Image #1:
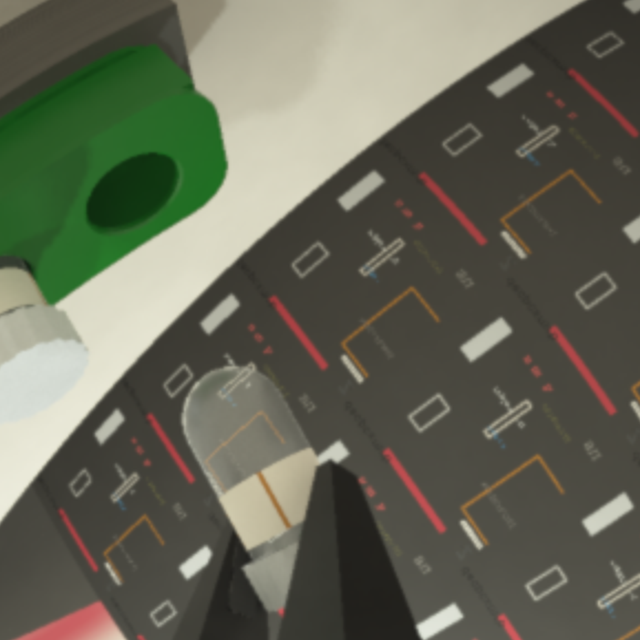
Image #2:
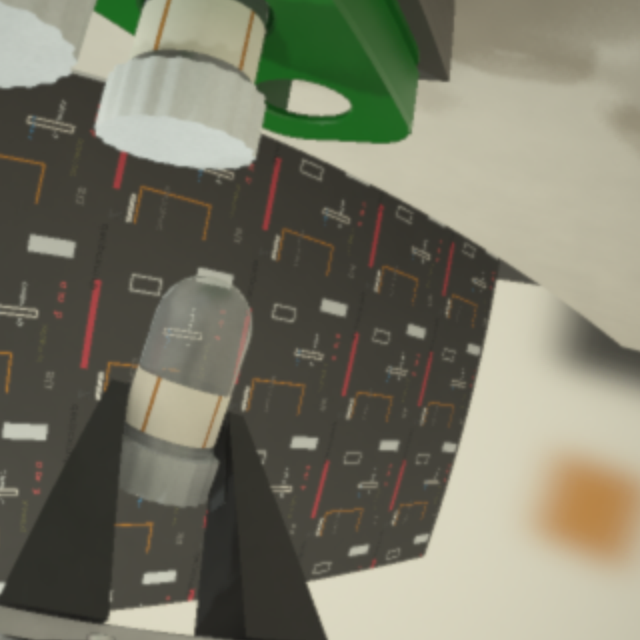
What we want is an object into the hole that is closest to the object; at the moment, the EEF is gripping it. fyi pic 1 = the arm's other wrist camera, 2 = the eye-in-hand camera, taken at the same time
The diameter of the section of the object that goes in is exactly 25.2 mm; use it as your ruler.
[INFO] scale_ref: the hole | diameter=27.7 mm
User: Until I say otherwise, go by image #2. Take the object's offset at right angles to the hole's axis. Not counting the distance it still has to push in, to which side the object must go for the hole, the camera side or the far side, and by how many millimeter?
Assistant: To the far side, 4.2 mm.
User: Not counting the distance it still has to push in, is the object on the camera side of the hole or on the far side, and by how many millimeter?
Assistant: On the camera side, 4.2 mm.
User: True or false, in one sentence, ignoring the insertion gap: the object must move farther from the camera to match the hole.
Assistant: True, it must move farther from the camera.
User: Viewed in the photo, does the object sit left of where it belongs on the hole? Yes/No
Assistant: Yes
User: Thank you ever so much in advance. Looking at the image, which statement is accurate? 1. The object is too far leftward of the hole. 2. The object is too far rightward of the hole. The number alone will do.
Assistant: 1
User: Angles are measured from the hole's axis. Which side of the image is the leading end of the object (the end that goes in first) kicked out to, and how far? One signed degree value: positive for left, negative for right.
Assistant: -7.6°
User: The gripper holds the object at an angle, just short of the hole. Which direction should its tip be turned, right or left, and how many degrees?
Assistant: Left, 7.6 degrees
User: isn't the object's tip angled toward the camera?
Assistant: no
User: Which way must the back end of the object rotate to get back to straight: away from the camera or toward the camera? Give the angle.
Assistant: Away from the camera, 2.1°
